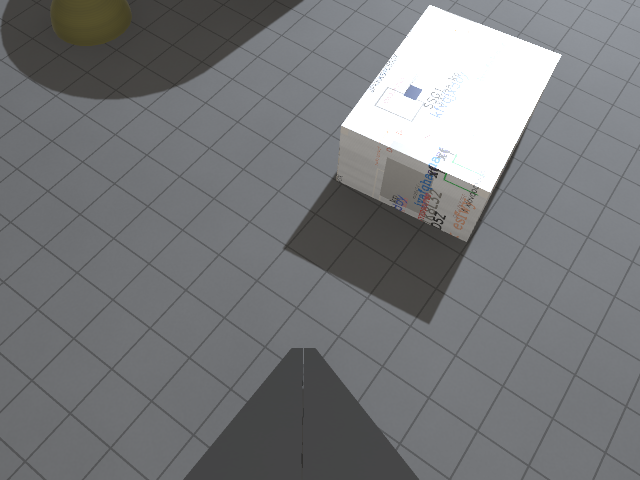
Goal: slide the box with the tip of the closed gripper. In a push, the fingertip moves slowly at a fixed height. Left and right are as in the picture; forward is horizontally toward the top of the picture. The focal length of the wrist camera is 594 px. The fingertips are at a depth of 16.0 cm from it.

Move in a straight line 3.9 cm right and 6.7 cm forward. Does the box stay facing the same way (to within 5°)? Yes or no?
Yes

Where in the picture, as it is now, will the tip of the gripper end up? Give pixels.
(424, 168)

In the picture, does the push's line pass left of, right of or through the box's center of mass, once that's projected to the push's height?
Through it
